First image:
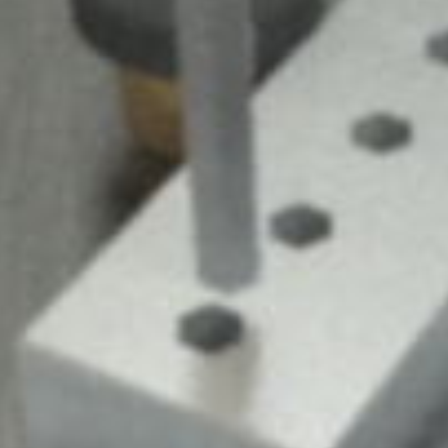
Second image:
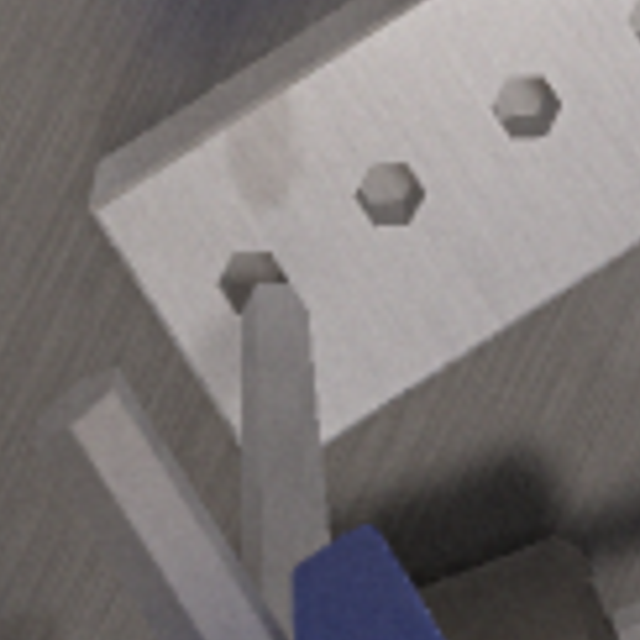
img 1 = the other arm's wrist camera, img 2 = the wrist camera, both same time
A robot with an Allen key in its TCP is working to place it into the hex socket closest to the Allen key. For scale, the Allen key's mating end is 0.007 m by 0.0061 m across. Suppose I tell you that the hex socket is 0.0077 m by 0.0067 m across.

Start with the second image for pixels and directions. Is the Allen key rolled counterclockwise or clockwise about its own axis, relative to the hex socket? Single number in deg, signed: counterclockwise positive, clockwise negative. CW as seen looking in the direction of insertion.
0

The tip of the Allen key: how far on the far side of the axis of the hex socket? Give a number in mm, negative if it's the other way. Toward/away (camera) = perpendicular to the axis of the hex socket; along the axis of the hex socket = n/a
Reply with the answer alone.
1

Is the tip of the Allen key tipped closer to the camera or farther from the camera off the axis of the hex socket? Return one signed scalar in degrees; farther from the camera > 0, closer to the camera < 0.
0
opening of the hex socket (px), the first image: (210, 328)
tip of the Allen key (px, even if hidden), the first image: (229, 274)
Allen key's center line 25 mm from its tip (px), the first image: (216, 70)
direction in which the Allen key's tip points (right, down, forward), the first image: [-0.02, 0.73, 0.69]
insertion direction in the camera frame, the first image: [-0.02, 0.73, 0.69]
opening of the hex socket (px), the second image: (253, 282)
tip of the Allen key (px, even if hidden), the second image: (274, 311)
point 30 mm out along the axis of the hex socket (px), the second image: (255, 401)
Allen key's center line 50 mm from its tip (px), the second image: (285, 553)
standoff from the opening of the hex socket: 7 mm
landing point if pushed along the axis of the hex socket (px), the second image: (273, 287)
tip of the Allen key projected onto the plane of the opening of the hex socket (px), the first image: (232, 324)

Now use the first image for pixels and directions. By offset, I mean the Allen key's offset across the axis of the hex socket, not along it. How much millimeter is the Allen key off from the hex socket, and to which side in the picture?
2 mm to the right

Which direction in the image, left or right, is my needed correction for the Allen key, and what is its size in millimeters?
Left, 2 mm
